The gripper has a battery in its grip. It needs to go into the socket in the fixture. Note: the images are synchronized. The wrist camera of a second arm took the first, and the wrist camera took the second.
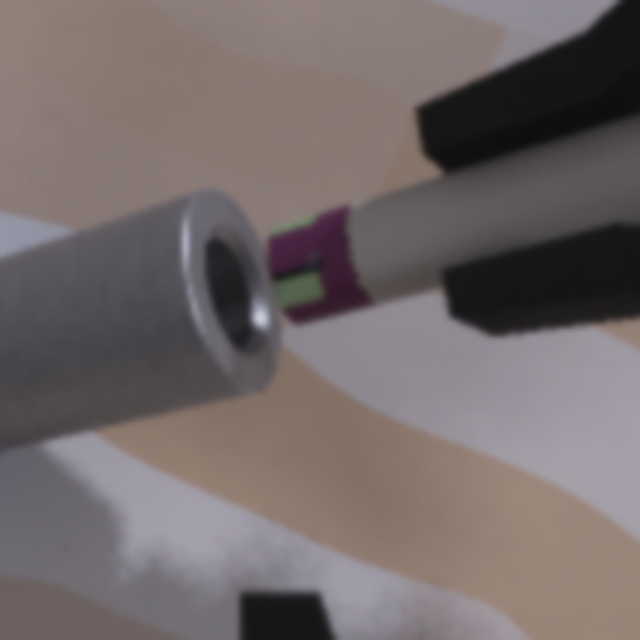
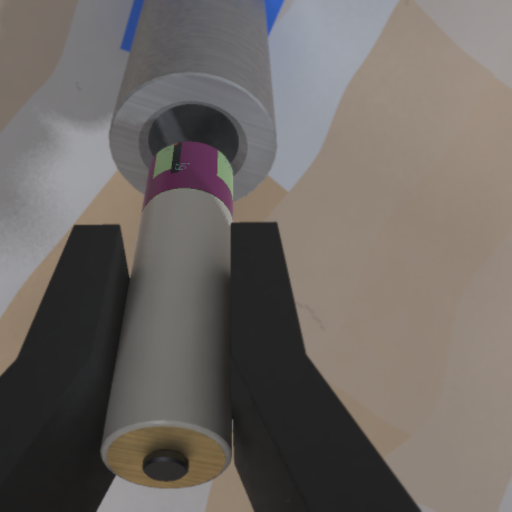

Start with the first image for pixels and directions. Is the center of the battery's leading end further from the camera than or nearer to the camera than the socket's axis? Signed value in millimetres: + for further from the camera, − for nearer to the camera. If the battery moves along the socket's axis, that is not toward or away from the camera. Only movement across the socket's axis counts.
0.0
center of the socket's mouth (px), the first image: (237, 290)
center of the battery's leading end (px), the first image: (286, 277)
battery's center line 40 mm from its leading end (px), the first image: (579, 194)
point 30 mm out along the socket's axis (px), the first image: (439, 233)
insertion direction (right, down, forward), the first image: [-0.86, 0.15, 0.49]
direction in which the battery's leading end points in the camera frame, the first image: [-0.86, 0.15, 0.49]
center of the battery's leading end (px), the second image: (190, 174)
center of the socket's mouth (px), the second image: (193, 147)
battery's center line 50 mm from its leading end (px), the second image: (166, 459)
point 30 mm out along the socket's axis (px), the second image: (182, 271)
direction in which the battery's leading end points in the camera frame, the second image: [-0.01, -0.62, 0.78]
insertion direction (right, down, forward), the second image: [-0.01, -0.62, 0.78]
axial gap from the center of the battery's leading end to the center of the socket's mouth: 7.8 mm
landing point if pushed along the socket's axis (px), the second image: (193, 147)
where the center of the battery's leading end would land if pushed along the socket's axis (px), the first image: (237, 290)
